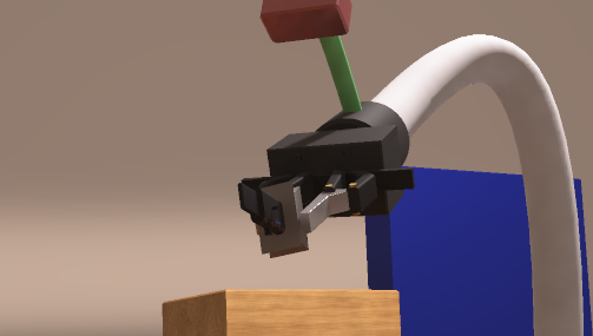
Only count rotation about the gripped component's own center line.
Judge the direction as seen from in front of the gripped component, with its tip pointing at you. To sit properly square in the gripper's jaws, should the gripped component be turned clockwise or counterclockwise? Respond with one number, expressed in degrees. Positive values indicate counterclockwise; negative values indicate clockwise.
-10

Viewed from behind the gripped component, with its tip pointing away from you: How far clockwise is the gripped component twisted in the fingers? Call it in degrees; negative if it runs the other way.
+10

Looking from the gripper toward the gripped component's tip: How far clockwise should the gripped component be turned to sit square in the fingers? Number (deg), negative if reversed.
-10

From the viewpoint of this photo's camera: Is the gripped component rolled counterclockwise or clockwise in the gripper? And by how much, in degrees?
10° counterclockwise
